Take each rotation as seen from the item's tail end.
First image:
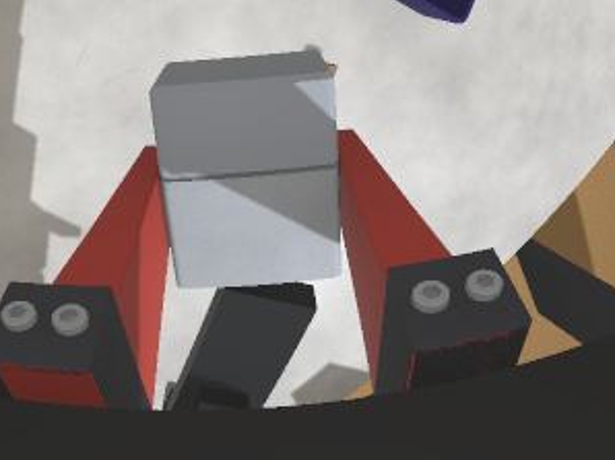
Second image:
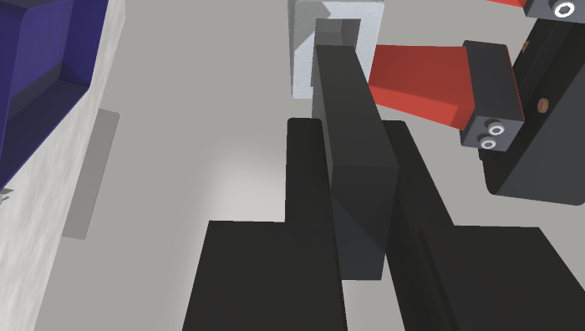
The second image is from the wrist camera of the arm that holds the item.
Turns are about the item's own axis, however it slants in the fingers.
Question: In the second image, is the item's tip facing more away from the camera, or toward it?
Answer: Away
